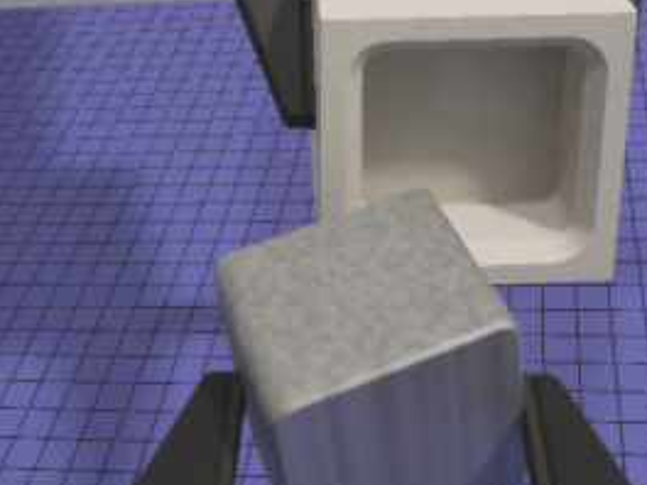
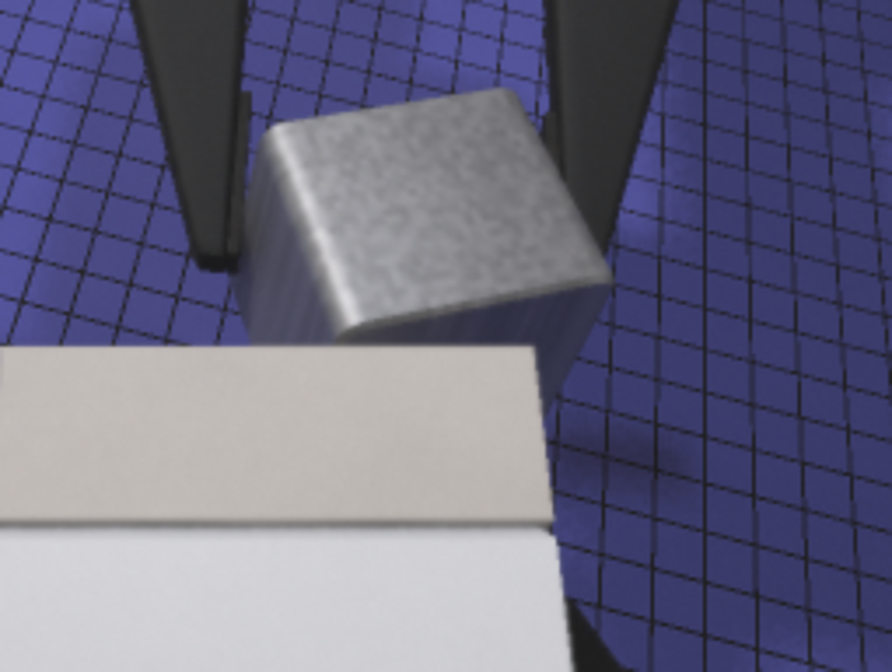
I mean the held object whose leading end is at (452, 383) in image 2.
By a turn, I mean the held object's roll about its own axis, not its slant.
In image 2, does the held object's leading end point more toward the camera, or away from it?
Toward

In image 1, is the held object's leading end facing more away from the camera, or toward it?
Away

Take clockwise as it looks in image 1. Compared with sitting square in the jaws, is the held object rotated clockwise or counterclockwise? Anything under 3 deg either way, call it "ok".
Counterclockwise

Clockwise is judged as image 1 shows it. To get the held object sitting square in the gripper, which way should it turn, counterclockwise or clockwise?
Clockwise

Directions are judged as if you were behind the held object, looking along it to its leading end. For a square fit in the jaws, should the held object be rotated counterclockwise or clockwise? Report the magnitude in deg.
6.9 deg clockwise
